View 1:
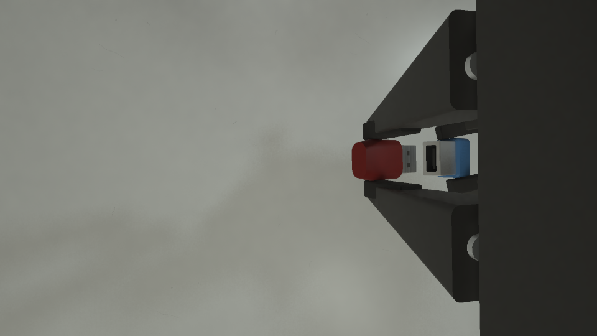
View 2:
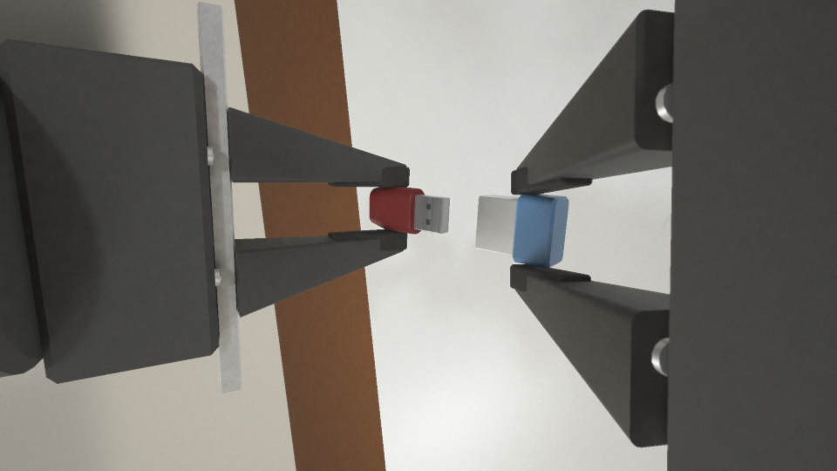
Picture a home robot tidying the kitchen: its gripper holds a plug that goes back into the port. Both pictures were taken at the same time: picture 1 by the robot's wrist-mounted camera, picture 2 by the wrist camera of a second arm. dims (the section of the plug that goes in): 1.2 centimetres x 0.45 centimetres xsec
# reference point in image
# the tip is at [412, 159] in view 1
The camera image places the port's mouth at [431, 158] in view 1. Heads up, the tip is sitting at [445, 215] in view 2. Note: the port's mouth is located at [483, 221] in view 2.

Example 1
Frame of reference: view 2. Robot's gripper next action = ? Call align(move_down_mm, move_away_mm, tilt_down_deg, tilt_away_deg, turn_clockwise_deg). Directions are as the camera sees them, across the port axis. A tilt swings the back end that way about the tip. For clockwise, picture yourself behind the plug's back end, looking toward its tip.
align(0.0, 0.0, 0, 0, 0)
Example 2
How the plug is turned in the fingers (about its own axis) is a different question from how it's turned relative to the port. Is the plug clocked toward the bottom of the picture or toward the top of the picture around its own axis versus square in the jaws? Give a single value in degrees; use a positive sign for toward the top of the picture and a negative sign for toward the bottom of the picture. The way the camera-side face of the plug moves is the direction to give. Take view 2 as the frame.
0
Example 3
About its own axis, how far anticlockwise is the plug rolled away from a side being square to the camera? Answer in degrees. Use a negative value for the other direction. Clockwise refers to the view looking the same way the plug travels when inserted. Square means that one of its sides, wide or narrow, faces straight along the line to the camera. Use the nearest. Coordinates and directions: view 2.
-10
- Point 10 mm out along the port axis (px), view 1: [418, 158]
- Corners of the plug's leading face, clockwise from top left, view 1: [407, 145], [416, 145], [416, 172], [407, 172]
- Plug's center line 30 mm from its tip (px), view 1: [363, 160]
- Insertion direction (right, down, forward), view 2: [0.78, 0.15, -0.61]
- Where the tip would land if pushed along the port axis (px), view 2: [483, 221]
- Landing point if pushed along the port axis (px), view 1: [431, 158]
